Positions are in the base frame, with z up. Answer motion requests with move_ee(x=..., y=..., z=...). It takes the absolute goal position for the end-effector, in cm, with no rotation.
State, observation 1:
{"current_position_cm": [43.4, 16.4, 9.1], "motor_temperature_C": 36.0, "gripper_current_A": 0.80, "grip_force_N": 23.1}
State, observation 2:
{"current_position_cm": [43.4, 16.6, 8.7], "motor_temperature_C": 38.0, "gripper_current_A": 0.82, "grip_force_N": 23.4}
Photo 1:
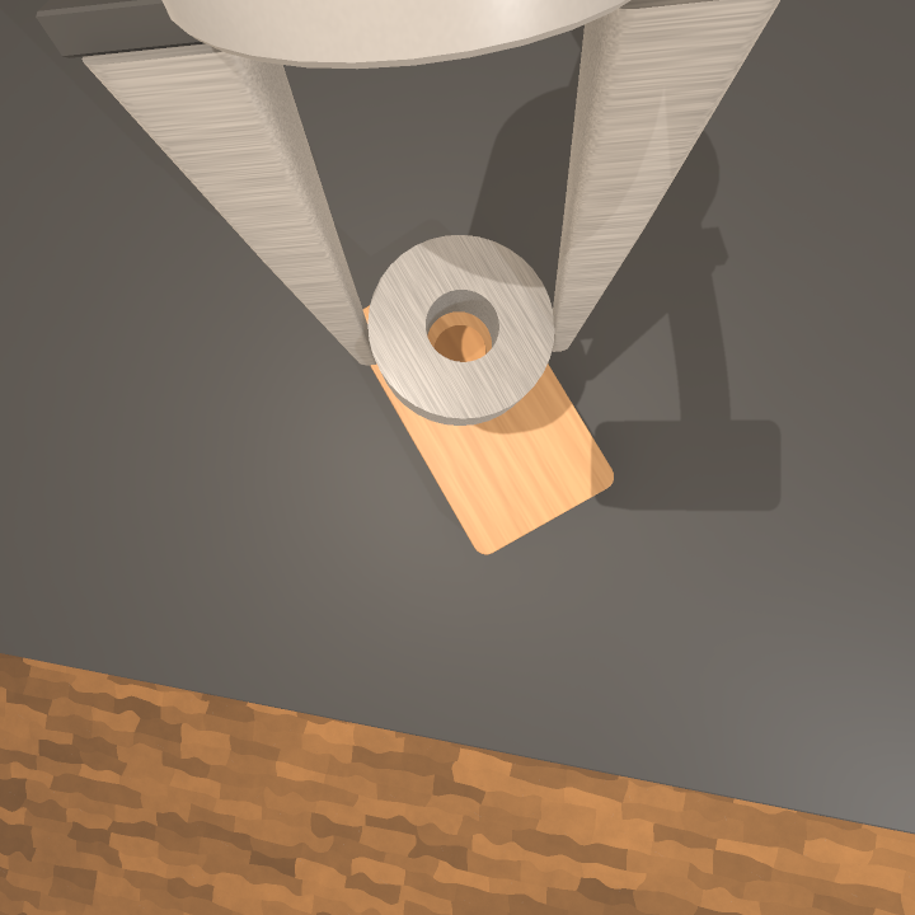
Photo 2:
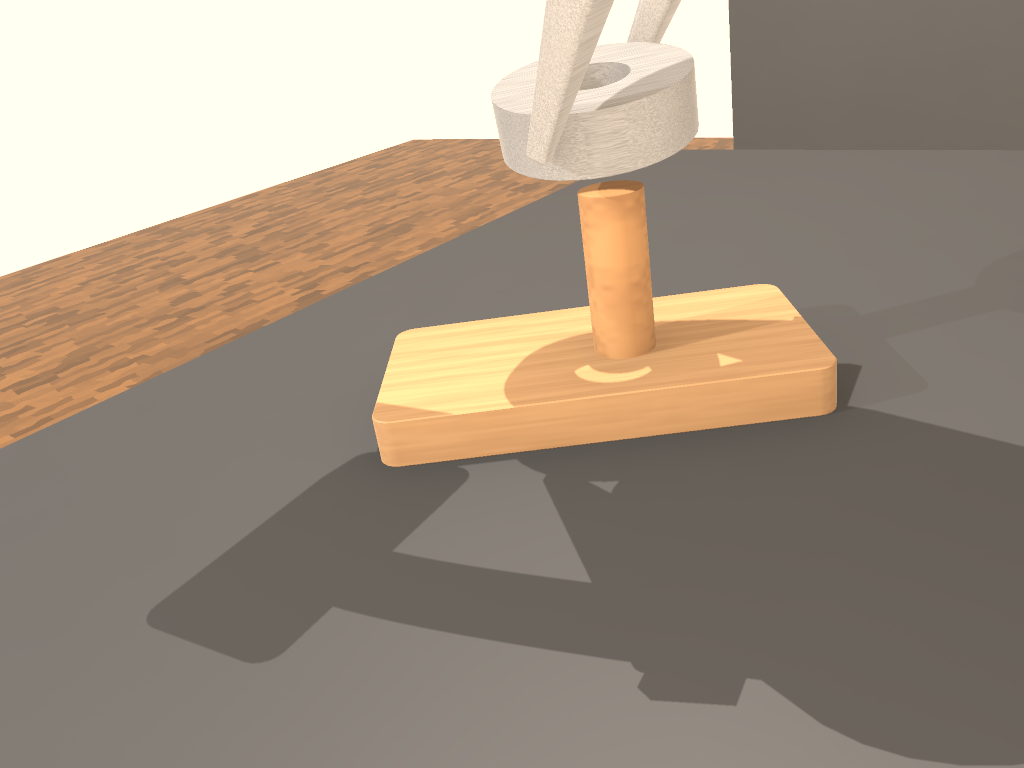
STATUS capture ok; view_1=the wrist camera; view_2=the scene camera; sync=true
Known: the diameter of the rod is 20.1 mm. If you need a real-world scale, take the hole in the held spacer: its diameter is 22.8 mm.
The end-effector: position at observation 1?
[43.4, 16.4, 9.1]
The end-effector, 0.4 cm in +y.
move_ee(x=43.4, y=17.0, z=8.7)
